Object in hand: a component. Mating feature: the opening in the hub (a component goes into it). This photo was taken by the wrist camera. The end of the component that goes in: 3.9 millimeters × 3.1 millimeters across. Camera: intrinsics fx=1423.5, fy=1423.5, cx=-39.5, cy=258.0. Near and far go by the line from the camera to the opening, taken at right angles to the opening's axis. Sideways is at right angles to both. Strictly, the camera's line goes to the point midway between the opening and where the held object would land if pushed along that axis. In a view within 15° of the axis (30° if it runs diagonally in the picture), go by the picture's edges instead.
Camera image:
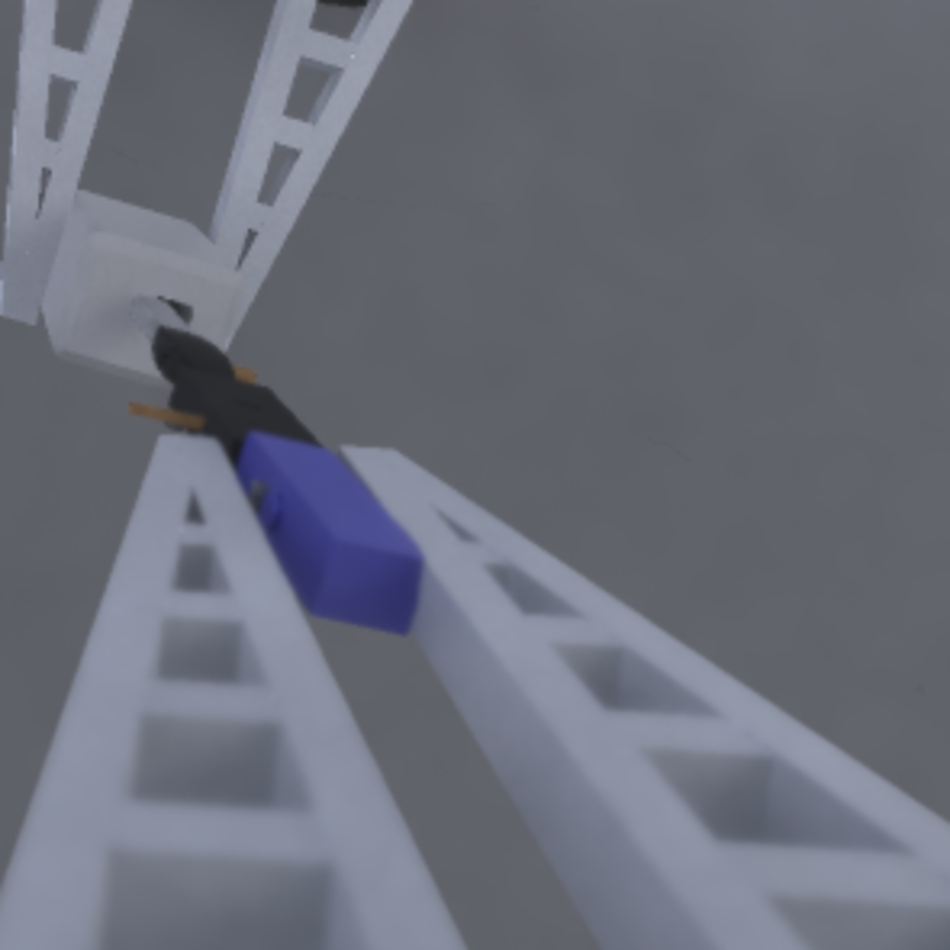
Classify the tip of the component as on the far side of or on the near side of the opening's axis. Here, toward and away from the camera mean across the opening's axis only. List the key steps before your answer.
Tip at (148, 307), opening at (170, 313)
Gap along the axis ≈ 0.9 mm
Pushed straight in, it lands at (146, 305)
Its miss has a component of 19.4 px to the near side
Scale that way ≈ 9.15 px/mm
Offset = 19.4 / 9.15 = 2.1 mm
=> Near side

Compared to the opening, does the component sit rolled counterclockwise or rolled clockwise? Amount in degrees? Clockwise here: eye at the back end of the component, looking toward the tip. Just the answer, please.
2° counterclockwise

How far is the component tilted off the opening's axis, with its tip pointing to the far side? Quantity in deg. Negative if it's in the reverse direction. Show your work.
If it were straight, the component would be seen about 16° from end-on
It's seen about 19° from end-on
Its back end leans 19 - 16 = 3° to the far side, so its tip points to the near side
=> -3

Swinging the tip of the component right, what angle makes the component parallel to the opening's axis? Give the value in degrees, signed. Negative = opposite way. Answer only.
3
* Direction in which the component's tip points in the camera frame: [-0.08, -0.22, 0.97]
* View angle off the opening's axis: 16°
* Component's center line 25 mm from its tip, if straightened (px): (187, 374)
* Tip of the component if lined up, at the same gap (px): (172, 316)
